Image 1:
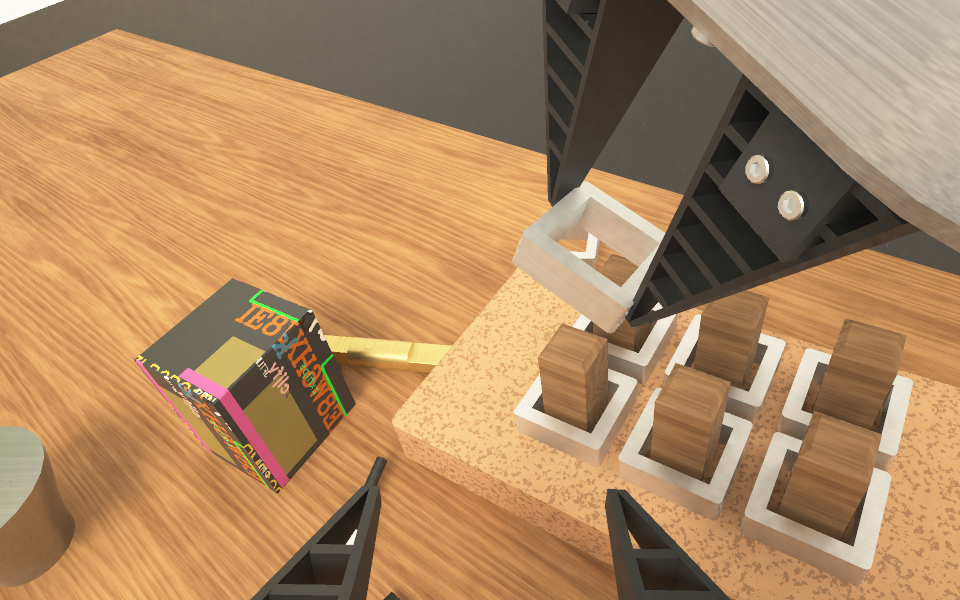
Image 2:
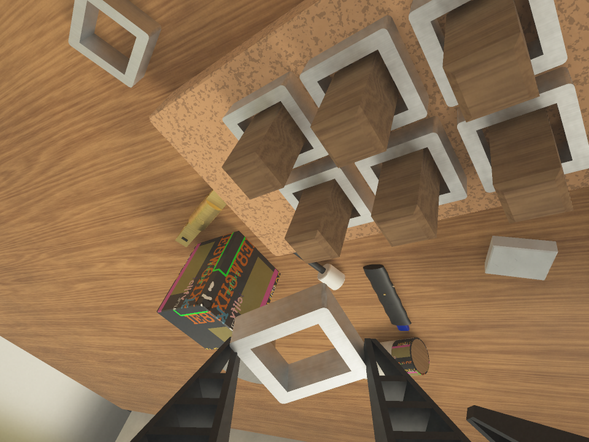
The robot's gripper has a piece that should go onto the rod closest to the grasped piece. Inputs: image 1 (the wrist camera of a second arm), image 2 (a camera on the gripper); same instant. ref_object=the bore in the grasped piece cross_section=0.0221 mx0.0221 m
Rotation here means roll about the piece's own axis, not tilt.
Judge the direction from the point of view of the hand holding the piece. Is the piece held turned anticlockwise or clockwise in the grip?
anticlockwise
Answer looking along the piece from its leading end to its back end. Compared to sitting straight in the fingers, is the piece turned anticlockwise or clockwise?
clockwise
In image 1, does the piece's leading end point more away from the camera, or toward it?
away
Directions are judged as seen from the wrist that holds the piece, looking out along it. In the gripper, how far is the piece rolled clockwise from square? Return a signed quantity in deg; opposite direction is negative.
-28.2
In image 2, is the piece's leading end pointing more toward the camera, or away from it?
away
